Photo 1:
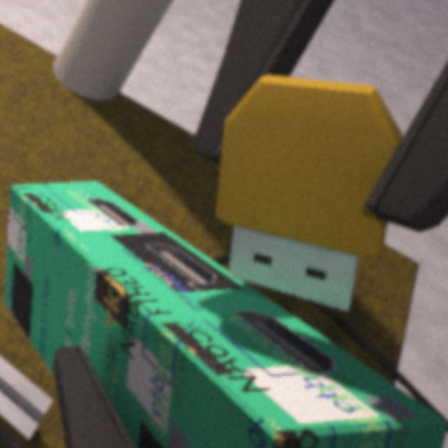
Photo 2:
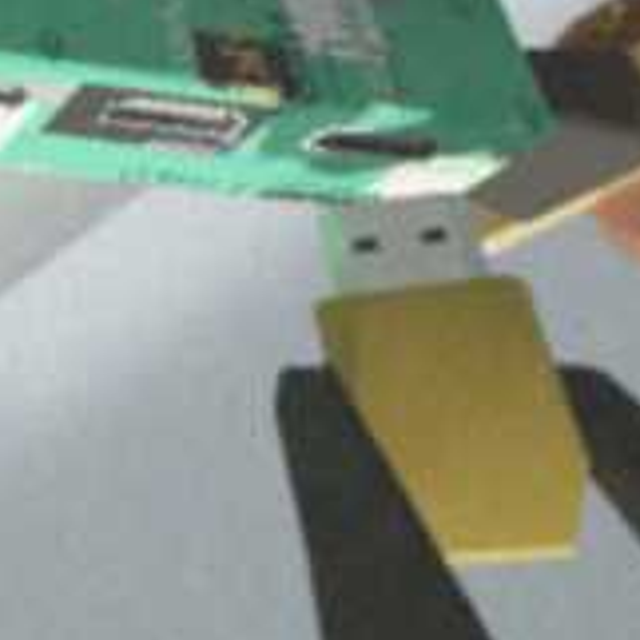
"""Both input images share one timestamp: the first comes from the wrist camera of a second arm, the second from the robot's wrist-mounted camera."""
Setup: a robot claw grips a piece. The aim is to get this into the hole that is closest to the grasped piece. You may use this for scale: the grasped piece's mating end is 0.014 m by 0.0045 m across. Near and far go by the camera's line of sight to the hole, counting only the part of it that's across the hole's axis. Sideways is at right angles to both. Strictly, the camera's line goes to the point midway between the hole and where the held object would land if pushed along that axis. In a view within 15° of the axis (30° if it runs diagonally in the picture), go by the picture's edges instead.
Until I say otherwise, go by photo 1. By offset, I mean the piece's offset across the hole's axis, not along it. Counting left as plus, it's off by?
0.7 mm

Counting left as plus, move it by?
-0.7 mm

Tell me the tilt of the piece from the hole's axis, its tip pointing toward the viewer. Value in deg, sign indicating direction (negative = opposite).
-2

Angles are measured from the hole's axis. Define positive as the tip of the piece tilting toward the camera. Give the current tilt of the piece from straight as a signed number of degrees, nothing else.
-2

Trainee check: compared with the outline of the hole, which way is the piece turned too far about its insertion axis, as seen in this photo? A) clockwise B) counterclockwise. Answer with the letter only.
B

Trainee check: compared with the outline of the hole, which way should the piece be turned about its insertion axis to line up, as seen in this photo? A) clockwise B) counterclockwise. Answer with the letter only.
A

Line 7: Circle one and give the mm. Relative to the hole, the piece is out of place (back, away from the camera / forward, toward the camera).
Back, away from the camera, 1.8 mm

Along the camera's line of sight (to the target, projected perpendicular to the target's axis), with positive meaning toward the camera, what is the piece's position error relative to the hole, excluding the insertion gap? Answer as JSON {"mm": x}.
{"mm": -1.8}

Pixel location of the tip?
(288, 287)

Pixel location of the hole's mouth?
(286, 339)

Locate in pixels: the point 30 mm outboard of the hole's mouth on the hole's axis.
(316, 139)

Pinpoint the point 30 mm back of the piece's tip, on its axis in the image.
(314, 85)

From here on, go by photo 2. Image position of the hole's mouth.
(378, 143)

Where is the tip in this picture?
(388, 204)

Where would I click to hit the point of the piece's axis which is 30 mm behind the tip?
(493, 551)

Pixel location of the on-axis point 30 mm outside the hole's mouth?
(478, 459)

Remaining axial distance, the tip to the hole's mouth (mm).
7.2 mm

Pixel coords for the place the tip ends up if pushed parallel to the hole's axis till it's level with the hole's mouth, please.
(368, 138)

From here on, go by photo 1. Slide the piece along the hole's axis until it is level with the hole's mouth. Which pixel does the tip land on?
(281, 331)
